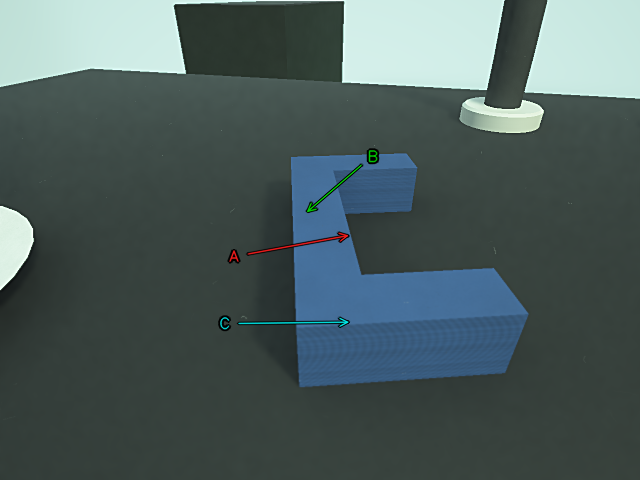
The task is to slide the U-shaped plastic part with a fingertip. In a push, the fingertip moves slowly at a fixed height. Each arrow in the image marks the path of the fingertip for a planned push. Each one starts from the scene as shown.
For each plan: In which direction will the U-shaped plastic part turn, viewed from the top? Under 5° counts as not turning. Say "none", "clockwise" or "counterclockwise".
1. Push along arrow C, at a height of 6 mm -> counterclockwise
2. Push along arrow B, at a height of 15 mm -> counterclockwise
